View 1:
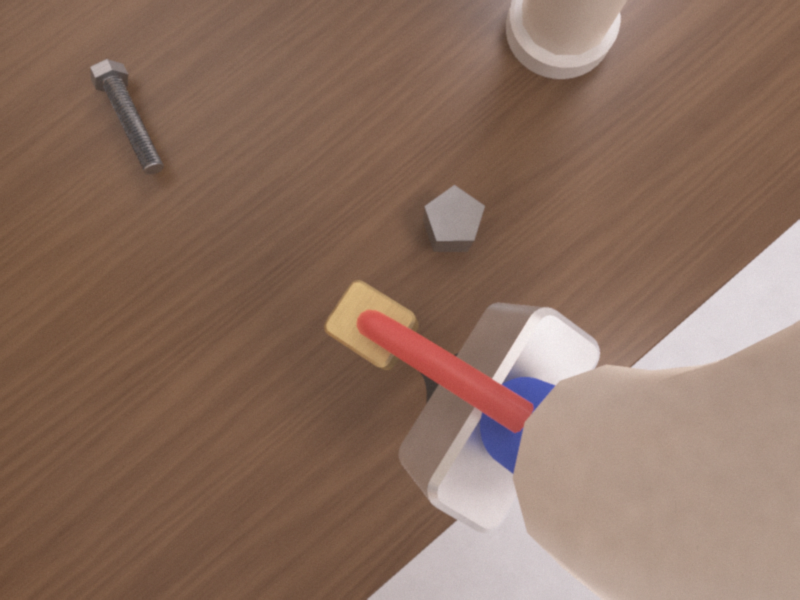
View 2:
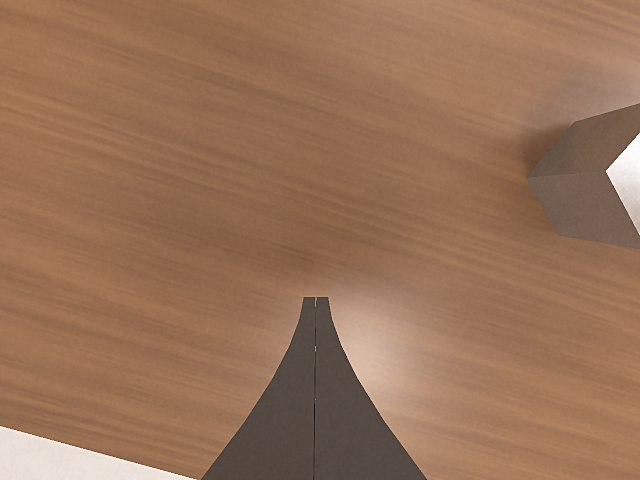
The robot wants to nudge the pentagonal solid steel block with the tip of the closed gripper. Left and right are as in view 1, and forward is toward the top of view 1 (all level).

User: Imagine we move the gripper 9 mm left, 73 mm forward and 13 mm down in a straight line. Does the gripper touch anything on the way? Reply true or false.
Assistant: false
